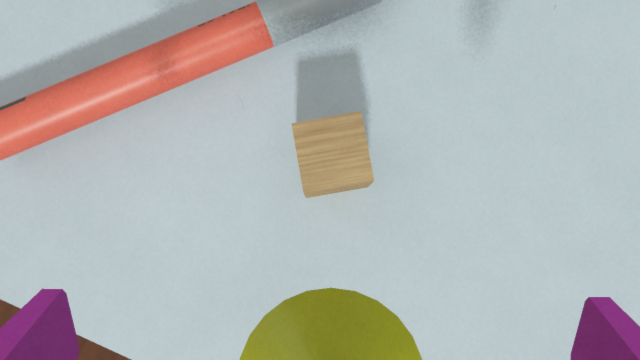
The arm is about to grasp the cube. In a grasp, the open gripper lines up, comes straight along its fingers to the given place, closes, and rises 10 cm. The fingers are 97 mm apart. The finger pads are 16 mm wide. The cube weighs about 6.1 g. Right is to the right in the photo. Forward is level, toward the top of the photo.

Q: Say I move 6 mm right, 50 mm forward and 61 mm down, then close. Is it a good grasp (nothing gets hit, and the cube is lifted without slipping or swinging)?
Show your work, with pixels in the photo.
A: Open fingertips: (193, 132) and (493, 135)
Their height above the table: 12 mm
Way in: clear.
The fingers overlap it by 15 mm from their tips.
Width at the pads: 23 mm
Once gripped, the pads press on it head-on.
Weight: about 6.1 g
Center of mass: (332, 157)
The pads can hold that.
Answer: Yes

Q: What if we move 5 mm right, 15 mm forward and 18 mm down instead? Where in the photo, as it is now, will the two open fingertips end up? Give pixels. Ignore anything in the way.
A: (135, 241) and (555, 247)
